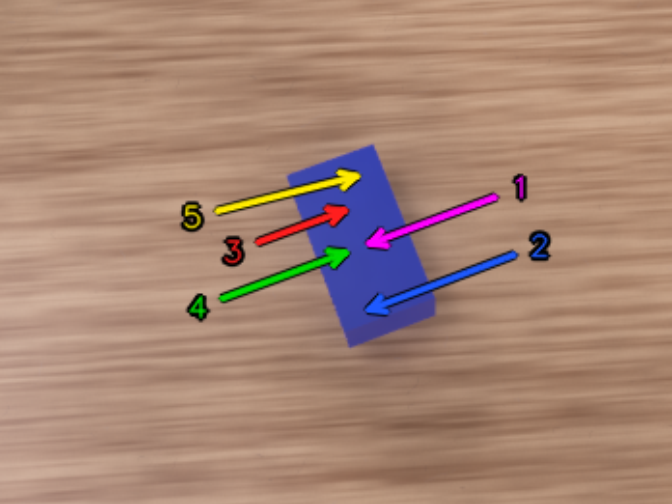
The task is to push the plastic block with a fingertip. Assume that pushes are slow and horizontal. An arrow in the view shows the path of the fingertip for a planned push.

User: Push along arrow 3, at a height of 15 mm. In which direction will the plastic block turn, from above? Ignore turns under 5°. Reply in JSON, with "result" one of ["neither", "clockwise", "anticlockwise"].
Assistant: {"result": "clockwise"}
